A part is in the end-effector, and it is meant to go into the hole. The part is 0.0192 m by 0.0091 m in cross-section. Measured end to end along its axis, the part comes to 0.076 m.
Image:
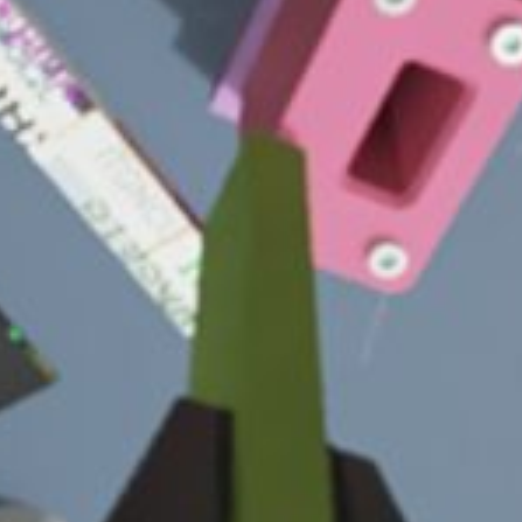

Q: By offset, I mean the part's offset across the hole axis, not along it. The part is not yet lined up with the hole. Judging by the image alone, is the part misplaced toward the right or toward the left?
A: Toward the left
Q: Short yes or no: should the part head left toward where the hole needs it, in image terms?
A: No
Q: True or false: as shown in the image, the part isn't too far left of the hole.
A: False
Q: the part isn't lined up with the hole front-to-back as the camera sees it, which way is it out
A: back, away from the camera
